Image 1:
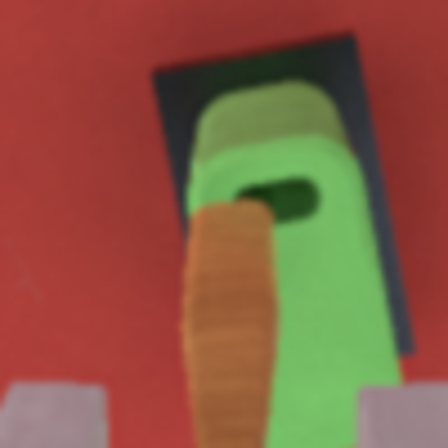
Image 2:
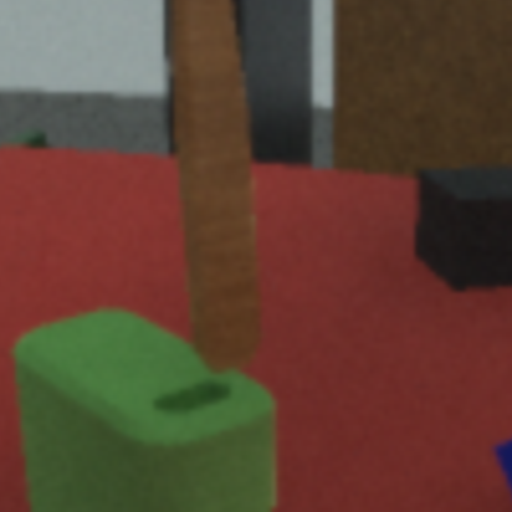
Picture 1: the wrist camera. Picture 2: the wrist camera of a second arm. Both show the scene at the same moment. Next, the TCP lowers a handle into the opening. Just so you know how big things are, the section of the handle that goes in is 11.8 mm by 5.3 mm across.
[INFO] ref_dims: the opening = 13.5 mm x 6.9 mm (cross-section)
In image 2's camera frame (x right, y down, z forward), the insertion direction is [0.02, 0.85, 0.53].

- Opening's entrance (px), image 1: [276, 202]
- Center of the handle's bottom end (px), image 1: [231, 211]
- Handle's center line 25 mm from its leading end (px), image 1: [231, 276]
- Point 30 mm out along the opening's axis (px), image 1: [282, 253]
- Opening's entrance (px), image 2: [193, 397]
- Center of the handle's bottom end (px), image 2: [229, 366]
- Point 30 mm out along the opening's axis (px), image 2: [187, 215]
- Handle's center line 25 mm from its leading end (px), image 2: [218, 212]
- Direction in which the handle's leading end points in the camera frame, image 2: [0.08, 0.90, 0.43]
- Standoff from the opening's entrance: 3.7 mm
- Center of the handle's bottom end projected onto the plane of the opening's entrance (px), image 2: [230, 387]
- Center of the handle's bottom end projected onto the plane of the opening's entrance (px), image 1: [231, 205]
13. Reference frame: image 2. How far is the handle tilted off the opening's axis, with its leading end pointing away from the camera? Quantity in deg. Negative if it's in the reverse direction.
-6
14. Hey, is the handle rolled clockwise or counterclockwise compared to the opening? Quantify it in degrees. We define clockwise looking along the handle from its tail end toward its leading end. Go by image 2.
Clockwise, 7 deg
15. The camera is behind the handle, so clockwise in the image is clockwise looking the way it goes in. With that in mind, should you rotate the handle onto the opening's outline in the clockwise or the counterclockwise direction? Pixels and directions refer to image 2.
Rotate it in the counterclockwise direction.
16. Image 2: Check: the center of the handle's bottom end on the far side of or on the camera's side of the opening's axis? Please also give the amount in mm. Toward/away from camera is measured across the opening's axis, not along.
Far side, 3.1 mm
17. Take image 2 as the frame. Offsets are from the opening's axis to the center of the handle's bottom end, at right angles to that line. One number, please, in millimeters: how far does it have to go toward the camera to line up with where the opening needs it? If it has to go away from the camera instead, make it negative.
+3.1 mm
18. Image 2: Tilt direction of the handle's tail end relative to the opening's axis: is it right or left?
Left
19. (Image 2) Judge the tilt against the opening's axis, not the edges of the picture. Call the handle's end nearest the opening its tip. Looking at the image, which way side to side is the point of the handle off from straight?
Right
